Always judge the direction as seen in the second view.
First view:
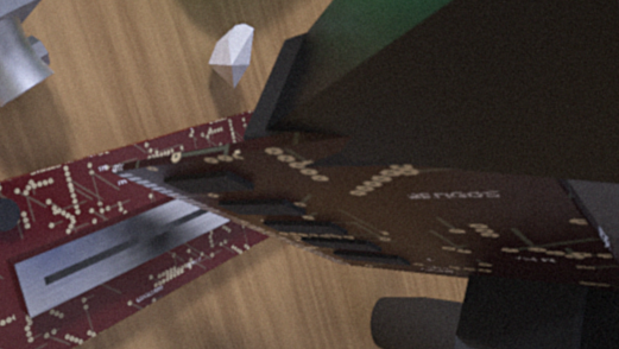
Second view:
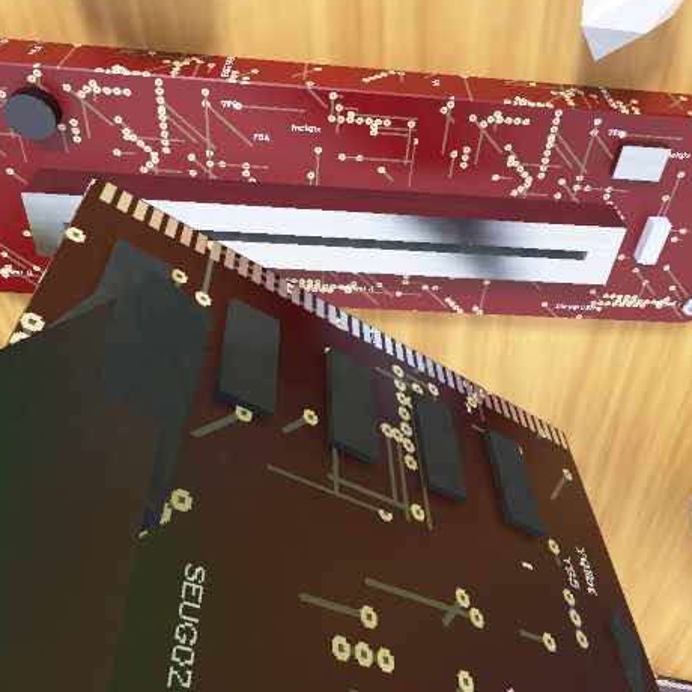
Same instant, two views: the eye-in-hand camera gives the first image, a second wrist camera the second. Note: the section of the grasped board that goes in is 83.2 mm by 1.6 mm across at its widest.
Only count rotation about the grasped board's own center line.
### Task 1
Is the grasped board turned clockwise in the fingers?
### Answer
No
